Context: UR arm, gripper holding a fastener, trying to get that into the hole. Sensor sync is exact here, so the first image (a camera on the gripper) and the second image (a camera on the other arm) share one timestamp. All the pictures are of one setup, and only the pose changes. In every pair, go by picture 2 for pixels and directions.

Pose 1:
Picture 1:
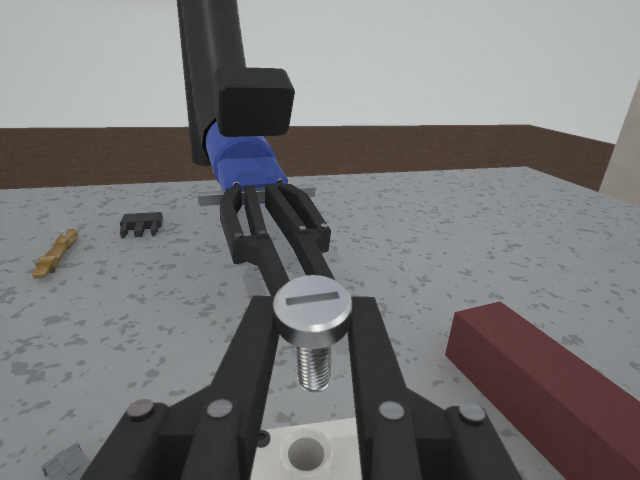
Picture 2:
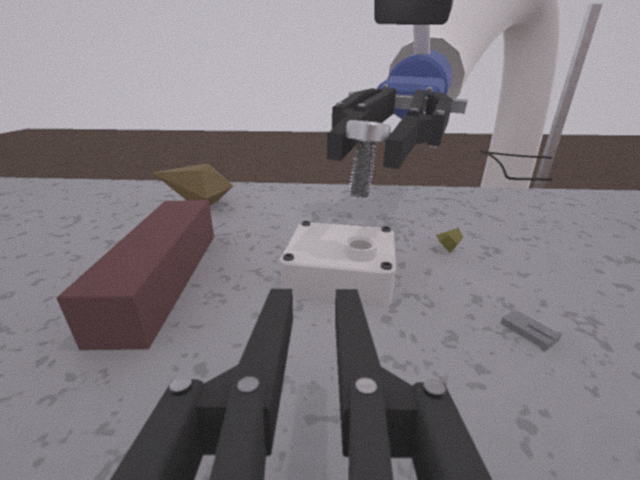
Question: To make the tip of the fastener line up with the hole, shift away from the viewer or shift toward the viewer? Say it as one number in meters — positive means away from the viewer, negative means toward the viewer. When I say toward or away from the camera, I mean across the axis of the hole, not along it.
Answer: 0.0045
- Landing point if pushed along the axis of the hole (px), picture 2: [356, 245]

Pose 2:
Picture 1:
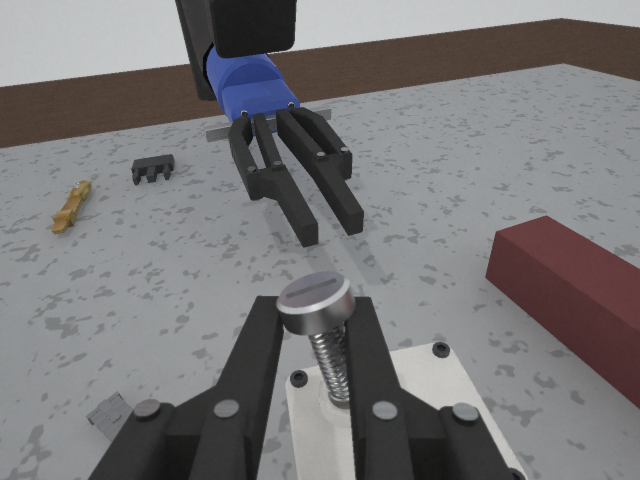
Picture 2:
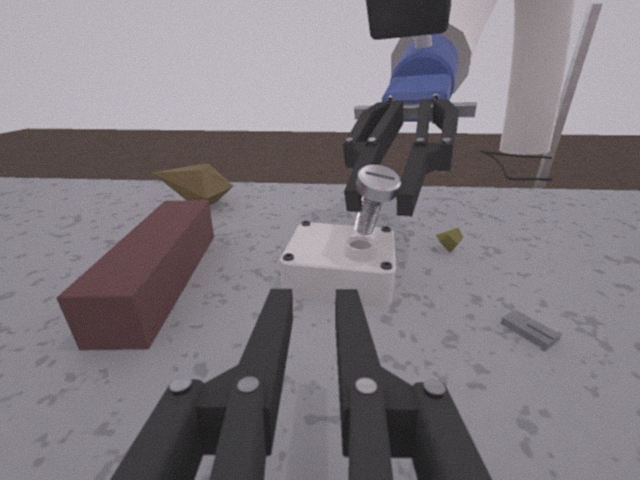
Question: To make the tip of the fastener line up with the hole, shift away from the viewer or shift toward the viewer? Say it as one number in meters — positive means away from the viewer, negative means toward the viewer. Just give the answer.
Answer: -0.0044
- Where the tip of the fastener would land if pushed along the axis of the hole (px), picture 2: [363, 239]

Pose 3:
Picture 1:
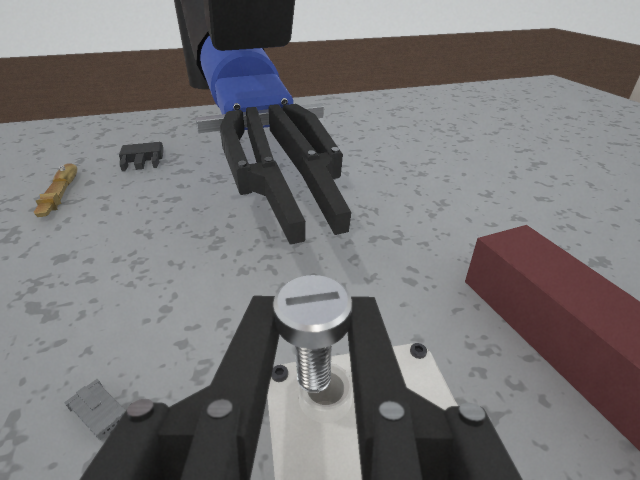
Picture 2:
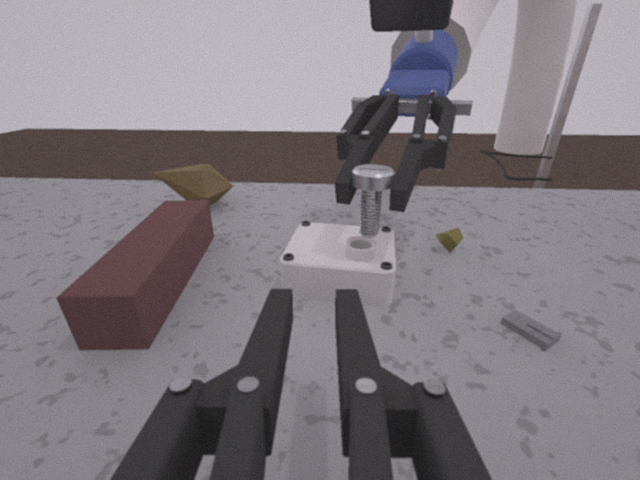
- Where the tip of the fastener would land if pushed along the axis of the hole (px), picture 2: [368, 242]
